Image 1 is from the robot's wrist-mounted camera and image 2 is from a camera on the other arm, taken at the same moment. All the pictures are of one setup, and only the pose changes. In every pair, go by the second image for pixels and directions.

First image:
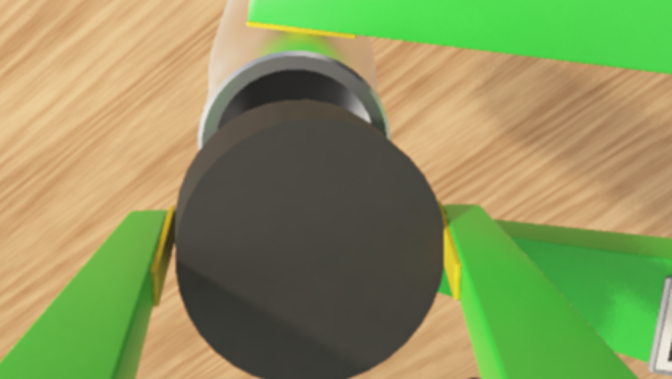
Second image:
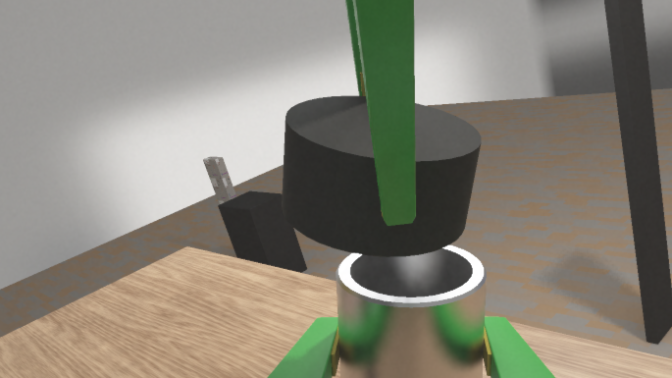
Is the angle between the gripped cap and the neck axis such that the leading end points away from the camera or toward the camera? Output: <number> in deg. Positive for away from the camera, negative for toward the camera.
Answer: 6
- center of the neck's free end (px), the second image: (411, 268)
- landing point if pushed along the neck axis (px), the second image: (376, 270)
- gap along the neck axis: 11.9 mm

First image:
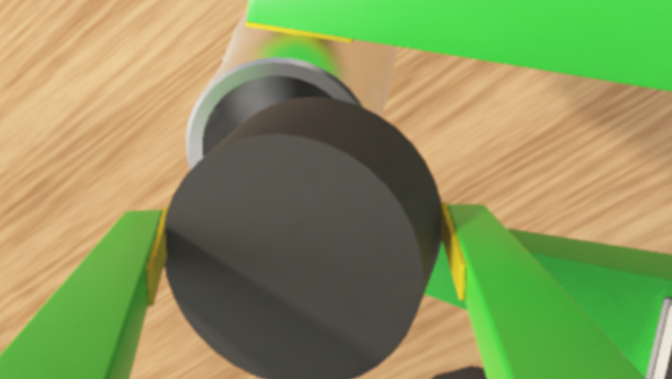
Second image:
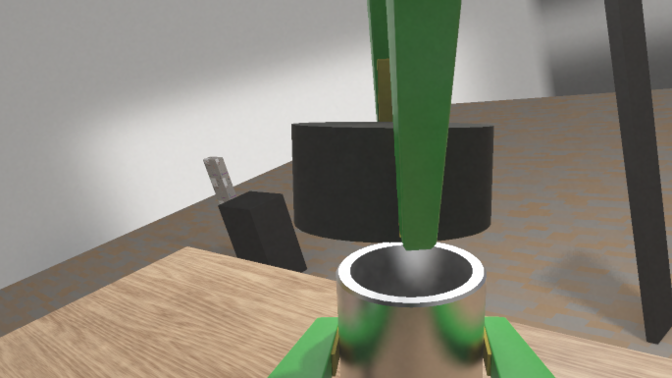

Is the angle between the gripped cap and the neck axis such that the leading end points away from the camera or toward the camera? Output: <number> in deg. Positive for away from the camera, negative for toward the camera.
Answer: -10
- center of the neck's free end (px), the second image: (411, 268)
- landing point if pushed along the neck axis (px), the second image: (393, 287)
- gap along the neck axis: 12.6 mm
